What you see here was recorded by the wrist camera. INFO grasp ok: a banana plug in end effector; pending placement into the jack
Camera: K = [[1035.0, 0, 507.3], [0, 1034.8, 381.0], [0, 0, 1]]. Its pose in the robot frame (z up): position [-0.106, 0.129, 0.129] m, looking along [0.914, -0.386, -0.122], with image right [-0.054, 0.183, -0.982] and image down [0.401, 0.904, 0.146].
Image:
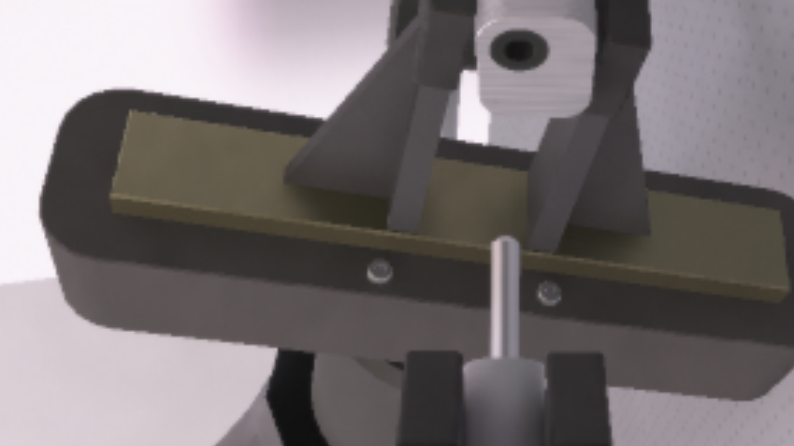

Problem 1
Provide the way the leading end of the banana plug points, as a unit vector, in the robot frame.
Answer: [-0.19, -0.97, -0.17]
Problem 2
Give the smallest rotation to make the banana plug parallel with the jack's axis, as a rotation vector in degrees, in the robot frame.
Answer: [1, -2, 11]
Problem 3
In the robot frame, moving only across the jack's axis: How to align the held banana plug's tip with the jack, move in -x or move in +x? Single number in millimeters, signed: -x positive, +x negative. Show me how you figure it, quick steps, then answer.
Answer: Move right ≈ 1.6 mm, along [-0.05, 0.20, -0.98]
Move away from the camera ≈ -4.3 mm, along [1.00, 0.01, -0.05]
x: 1.6 × -0.05 + -4.3 × 1.0 = -4.4 mm
Final answer: 4.4
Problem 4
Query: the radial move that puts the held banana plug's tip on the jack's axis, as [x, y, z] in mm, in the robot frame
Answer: [-4.3, 0.3, -1.3]
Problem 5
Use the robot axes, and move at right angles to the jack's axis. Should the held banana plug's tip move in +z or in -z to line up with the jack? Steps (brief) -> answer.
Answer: Move right ≈ 1.6 mm, along [-0.05, 0.20, -0.98]
Move away from the camera ≈ -4.3 mm, along [1.00, 0.01, -0.05]
z: 1.6 × -0.98 + -4.3 × -0.05 = -1.4 mm
Final answer: -z
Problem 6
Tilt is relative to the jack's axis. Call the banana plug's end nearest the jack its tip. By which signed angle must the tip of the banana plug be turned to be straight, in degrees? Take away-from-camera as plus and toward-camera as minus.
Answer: +11°
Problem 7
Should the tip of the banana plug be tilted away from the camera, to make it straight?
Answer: Yes
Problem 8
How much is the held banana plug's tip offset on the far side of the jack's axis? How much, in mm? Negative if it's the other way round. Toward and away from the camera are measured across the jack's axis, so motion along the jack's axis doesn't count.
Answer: 4.3
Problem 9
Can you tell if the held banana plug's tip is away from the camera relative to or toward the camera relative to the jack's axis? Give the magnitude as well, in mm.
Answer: away, 4.3 mm
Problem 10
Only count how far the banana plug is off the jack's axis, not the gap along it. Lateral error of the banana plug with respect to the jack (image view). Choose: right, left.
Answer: Left
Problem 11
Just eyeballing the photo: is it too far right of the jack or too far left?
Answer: It's too far left.
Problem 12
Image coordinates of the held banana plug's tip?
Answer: (505, 240)
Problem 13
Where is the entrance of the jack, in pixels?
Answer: (519, 50)
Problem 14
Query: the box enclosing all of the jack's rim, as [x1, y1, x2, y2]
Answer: [504, 39, 534, 60]
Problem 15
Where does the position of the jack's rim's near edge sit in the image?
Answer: (519, 39)
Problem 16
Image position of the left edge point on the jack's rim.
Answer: (503, 50)
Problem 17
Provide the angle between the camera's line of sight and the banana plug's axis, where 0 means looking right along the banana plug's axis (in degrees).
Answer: 70 degrees
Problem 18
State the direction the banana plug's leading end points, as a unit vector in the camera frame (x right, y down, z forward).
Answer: [0.00, -0.98, 0.22]
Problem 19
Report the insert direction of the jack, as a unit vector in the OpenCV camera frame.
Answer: [0.01, -0.92, 0.40]
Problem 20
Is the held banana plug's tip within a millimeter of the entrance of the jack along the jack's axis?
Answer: no
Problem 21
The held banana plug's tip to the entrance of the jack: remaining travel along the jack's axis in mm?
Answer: 29.8 mm
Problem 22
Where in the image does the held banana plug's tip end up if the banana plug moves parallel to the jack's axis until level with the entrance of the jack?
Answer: (508, 70)
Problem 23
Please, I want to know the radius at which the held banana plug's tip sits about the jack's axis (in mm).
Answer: 4.5 mm
